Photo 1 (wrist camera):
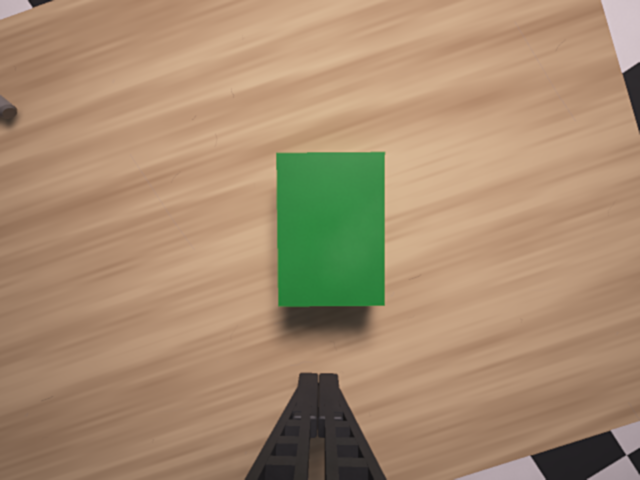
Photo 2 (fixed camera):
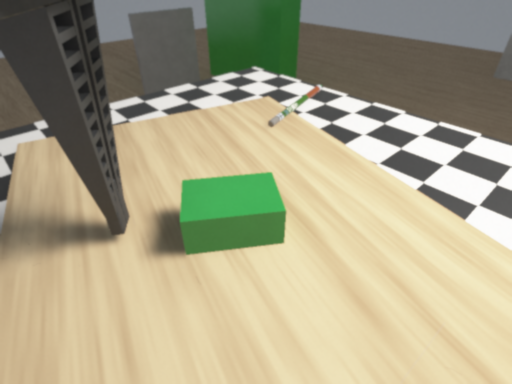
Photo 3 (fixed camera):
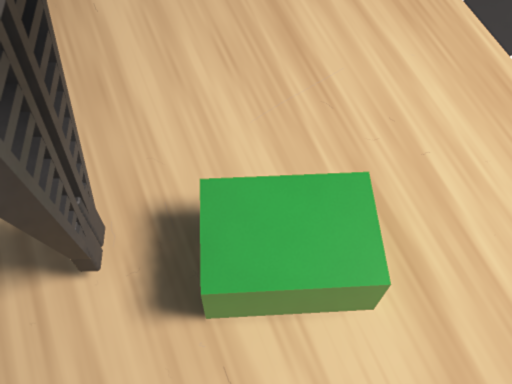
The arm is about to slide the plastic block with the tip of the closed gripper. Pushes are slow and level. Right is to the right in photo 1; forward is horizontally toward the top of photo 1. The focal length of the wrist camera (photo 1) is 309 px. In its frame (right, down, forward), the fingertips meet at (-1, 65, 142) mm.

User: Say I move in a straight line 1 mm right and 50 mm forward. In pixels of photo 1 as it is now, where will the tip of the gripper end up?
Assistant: (321, 272)

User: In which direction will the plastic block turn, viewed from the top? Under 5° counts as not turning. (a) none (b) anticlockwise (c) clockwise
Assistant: a

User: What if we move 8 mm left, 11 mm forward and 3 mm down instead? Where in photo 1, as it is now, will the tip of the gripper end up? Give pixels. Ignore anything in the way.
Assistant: (301, 355)
